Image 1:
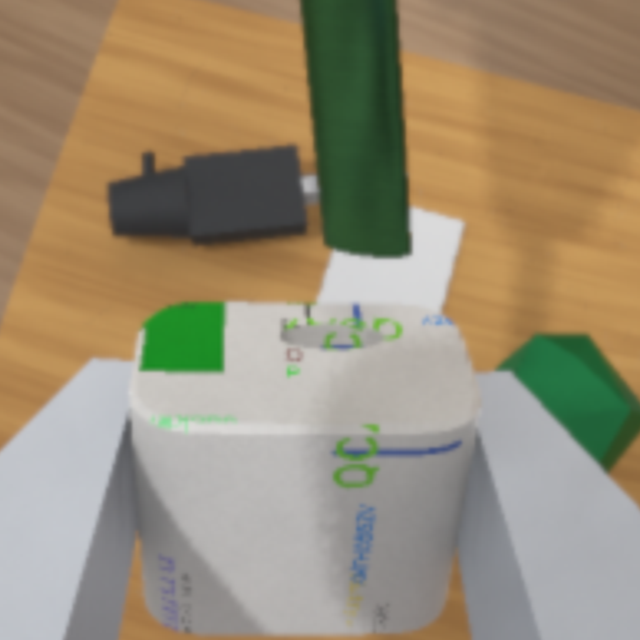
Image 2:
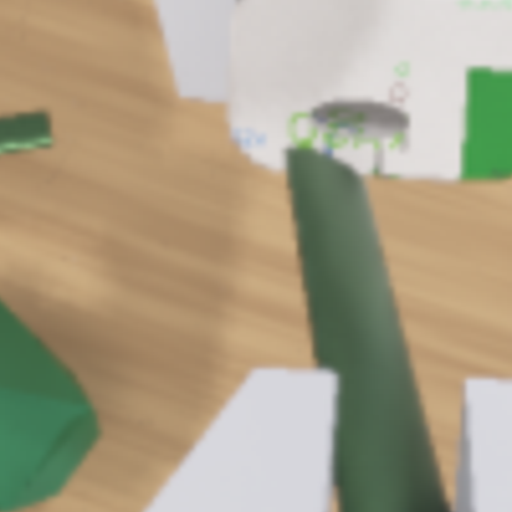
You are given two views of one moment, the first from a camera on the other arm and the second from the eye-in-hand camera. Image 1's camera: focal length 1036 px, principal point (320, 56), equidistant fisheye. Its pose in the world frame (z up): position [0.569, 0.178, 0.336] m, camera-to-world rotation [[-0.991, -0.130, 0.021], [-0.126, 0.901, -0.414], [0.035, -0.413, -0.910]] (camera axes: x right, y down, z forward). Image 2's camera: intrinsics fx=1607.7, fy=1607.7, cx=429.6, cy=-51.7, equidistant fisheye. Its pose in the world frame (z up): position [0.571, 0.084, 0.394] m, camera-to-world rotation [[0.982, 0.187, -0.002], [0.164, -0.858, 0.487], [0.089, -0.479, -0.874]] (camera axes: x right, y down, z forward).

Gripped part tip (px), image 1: (367, 248)
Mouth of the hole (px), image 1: (332, 336)
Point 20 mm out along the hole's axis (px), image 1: (342, 183)
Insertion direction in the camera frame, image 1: [-0.05, 0.94, 0.33]
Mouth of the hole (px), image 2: (359, 120)
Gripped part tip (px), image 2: (324, 169)
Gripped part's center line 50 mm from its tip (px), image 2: (375, 411)
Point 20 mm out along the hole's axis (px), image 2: (353, 193)
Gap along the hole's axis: 11.2 mm
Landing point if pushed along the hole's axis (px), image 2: (329, 129)
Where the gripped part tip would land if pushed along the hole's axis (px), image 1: (360, 330)
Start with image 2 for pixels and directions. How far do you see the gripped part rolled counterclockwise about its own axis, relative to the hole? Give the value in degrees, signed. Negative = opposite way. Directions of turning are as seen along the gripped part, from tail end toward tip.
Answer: -27
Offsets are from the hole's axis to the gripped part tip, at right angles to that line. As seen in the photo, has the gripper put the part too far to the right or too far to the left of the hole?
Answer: It has put it too far to the left.
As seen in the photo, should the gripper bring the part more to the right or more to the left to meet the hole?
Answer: It should bring it more to the right.
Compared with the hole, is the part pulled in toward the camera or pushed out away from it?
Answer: Pushed out
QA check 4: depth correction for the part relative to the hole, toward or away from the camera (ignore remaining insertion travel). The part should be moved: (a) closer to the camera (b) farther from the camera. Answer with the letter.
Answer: a
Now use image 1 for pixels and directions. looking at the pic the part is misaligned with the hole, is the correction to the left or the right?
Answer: to the left
